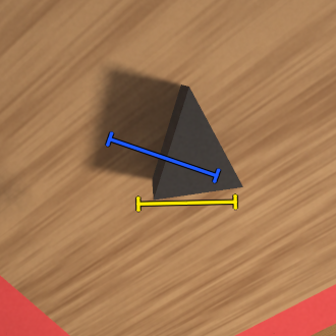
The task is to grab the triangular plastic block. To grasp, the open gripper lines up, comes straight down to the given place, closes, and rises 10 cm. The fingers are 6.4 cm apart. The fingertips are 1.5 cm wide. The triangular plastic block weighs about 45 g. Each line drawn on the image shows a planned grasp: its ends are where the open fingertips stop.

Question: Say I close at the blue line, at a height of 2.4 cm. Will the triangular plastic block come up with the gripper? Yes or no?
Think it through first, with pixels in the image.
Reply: Open fingertips: (109, 139) and (216, 175)
Way in: a finger hits the triangular plastic block at (219, 185).
Answer: No
